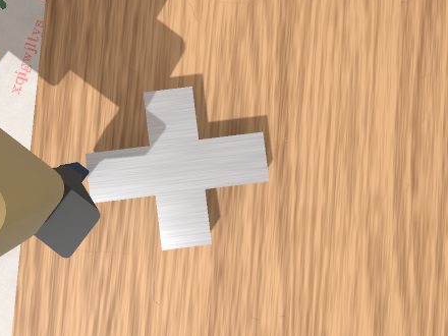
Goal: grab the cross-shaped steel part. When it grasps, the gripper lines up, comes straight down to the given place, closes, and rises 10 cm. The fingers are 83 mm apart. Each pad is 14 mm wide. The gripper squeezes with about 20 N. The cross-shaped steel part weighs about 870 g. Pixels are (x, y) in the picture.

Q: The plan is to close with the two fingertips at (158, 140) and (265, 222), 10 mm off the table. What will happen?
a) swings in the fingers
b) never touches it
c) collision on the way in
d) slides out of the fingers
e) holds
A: c
